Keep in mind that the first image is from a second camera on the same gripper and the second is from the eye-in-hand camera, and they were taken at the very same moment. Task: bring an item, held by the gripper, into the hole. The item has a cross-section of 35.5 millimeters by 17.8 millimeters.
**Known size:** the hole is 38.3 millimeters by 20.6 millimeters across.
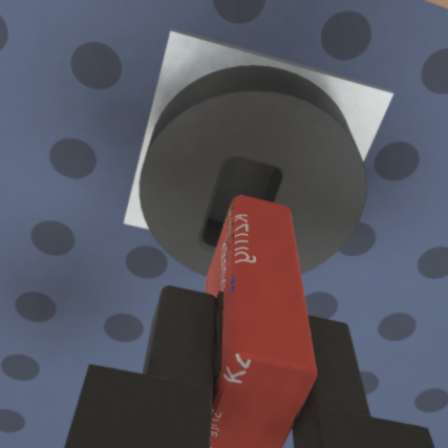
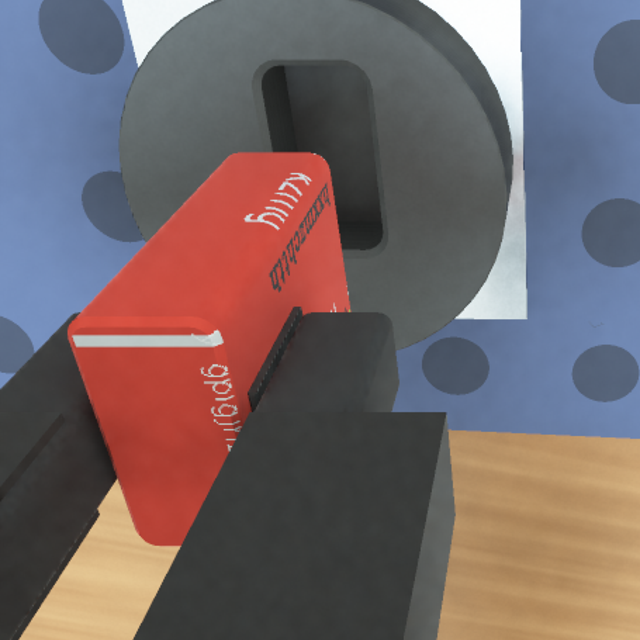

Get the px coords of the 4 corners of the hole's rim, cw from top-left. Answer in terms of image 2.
(255, 67), (362, 67), (384, 252), (288, 252)
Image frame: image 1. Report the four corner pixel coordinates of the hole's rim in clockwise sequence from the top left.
(228, 157), (286, 171), (253, 258), (199, 245)
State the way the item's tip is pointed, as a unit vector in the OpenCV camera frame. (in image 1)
[-0.03, -0.42, 0.91]
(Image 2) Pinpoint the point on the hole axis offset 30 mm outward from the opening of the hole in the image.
(282, 220)
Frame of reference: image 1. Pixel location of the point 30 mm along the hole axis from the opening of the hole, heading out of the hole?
(242, 266)
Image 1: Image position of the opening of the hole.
(241, 210)
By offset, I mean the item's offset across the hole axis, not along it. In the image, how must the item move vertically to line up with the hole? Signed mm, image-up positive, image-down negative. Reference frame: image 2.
+6.0 mm
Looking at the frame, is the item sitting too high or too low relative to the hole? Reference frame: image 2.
Too low
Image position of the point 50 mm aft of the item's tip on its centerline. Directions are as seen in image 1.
(250, 388)
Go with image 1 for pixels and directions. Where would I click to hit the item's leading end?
(246, 247)
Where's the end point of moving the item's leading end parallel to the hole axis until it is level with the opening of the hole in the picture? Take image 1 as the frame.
(245, 195)
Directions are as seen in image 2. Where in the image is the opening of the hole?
(323, 165)
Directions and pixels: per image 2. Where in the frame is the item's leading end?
(293, 248)
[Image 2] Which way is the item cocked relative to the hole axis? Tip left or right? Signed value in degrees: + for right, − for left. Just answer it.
0
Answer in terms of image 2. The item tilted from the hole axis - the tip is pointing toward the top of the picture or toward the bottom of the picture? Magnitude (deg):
up, 1 degree
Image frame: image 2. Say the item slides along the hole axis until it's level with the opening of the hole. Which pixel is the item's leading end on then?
(329, 193)
